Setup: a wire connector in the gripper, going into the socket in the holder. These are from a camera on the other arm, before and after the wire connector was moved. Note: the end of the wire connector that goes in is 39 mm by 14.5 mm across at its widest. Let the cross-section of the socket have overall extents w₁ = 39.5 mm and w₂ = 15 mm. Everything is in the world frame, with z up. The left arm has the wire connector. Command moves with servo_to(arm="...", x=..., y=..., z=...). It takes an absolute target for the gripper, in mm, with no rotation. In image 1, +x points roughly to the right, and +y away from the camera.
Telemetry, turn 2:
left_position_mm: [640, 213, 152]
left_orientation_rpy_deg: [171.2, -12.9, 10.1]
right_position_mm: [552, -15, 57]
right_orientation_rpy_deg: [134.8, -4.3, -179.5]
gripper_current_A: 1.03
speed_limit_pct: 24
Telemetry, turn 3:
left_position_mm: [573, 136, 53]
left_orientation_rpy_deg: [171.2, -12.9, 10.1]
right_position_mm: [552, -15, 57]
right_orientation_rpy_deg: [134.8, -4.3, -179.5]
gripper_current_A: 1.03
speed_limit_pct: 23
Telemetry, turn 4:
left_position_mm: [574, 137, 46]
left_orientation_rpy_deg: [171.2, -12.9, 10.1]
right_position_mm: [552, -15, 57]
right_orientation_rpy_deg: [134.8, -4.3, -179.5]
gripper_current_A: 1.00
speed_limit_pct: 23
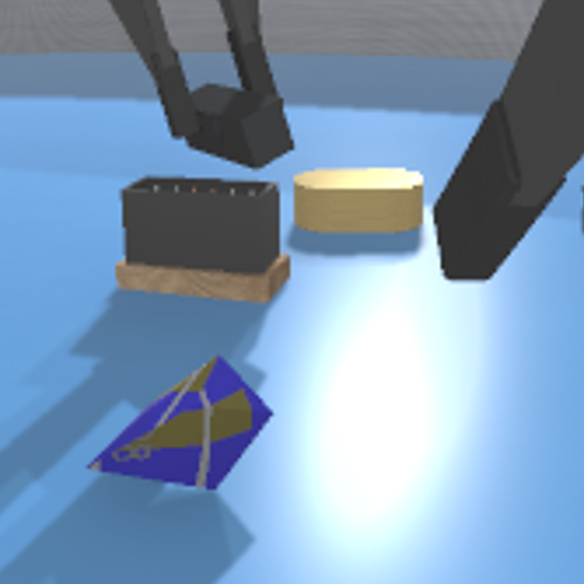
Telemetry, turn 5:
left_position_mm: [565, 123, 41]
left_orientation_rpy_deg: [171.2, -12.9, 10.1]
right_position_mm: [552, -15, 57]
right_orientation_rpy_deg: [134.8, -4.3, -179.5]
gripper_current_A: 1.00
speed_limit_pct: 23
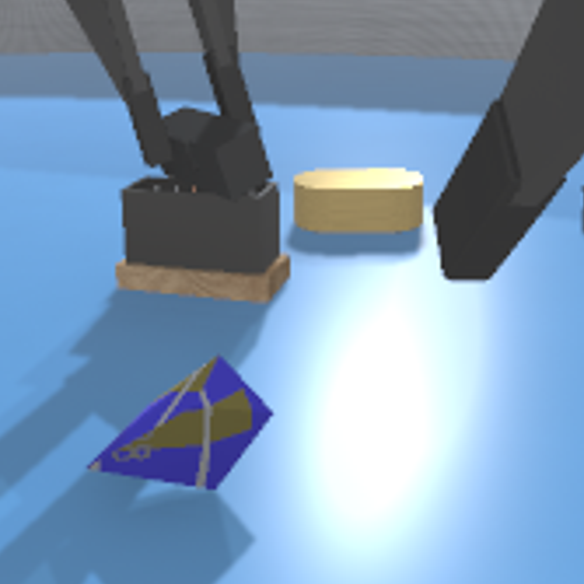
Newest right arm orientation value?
[134.8, -4.3, -179.5]

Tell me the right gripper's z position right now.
57 mm

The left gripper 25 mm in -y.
servo_to(arm="left", x=565, y=98, z=41)
